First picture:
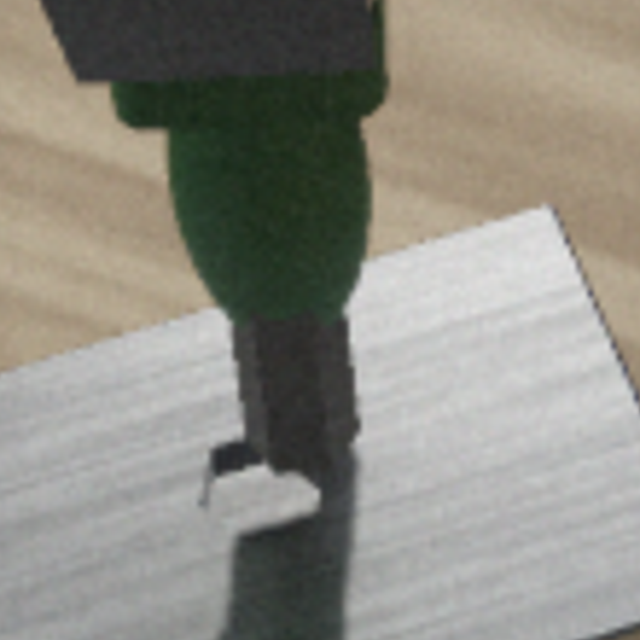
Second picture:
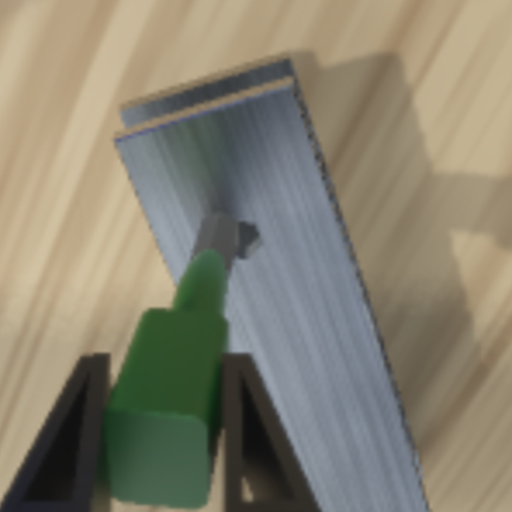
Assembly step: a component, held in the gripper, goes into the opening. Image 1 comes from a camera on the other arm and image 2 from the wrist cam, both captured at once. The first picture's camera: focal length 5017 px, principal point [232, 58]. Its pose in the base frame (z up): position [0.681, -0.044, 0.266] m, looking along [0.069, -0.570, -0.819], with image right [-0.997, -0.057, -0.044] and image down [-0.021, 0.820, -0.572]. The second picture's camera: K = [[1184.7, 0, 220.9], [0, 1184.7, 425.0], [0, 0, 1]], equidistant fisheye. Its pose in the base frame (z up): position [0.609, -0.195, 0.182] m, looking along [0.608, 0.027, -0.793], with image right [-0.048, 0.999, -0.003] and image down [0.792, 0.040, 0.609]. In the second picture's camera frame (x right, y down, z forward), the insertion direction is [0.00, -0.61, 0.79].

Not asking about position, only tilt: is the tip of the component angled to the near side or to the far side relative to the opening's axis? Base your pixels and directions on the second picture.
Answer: Near side
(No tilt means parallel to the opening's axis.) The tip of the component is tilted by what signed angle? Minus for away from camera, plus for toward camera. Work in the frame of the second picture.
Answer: +3°
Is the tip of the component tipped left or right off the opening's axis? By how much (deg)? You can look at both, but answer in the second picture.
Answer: 8° right
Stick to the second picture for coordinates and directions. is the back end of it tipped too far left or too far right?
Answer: left
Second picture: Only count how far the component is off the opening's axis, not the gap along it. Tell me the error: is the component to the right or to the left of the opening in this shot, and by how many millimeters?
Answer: To the left, 2.8 millimeters
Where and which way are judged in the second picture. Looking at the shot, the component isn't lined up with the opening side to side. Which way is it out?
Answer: Left
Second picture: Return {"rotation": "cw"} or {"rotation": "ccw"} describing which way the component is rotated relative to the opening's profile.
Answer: {"rotation": "cw"}
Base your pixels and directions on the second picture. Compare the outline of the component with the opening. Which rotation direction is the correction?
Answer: Counterclockwise
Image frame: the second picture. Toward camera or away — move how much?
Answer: 2.4 mm away from the camera.
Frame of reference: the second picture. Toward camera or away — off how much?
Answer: 2.4 mm toward the camera.
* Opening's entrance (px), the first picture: [262, 485]
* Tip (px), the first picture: [303, 437]
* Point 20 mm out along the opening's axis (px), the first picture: [247, 300]
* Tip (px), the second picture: [221, 228]
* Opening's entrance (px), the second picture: [239, 239]
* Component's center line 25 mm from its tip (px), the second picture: [195, 318]
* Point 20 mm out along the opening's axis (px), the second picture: [240, 305]
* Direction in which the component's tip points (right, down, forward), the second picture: [0.14, -0.64, 0.75]
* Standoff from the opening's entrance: 0.6 mm
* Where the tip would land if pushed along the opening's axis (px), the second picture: [221, 226]
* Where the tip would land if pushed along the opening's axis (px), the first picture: [303, 442]
